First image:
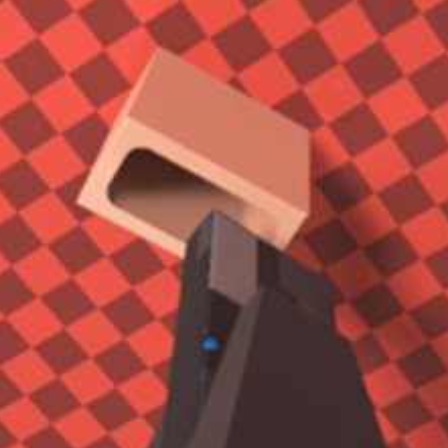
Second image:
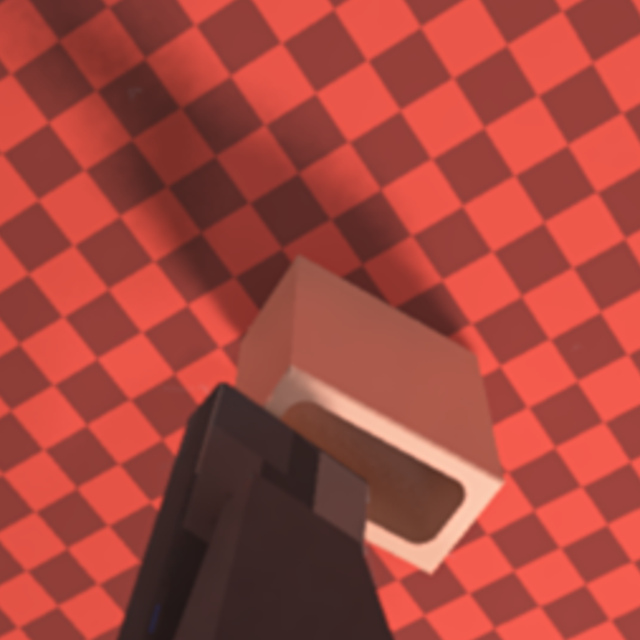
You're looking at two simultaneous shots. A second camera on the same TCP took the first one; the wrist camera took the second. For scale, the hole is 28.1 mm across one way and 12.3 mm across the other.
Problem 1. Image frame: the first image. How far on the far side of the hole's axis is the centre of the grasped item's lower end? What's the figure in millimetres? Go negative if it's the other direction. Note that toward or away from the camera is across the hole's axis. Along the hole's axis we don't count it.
5
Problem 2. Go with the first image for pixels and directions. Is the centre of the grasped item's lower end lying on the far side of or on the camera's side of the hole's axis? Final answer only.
Far side
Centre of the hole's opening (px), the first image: (192, 210)
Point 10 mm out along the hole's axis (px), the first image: (185, 240)
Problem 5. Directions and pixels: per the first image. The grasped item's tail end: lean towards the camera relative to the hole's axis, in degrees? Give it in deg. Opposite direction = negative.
-1.3
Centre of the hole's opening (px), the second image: (363, 474)
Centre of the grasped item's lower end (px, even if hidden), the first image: (259, 263)
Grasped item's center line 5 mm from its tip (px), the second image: (274, 472)
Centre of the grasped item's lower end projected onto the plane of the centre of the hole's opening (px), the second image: (280, 430)
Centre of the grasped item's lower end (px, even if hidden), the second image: (278, 451)
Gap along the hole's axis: 5 mm
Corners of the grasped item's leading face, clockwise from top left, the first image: (214, 209), (330, 283), (302, 314), (187, 242)
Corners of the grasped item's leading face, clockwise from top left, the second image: (223, 381), (366, 482), (331, 520), (189, 420)
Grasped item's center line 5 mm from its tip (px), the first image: (259, 280)
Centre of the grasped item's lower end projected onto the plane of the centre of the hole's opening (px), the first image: (261, 246)
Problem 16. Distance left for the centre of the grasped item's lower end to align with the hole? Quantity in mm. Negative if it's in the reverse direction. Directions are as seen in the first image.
12
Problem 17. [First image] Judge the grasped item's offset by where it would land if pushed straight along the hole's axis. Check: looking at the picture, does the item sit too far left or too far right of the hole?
Too far right
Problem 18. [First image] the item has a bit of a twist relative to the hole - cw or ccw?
cw
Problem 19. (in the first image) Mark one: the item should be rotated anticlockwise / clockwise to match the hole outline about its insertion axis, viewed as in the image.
anticlockwise
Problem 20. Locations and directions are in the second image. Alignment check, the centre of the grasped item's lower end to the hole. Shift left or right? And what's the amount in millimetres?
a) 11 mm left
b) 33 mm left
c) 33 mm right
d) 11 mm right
d
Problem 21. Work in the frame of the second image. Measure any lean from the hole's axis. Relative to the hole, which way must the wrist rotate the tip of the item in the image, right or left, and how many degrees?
Left, 2.8 degrees
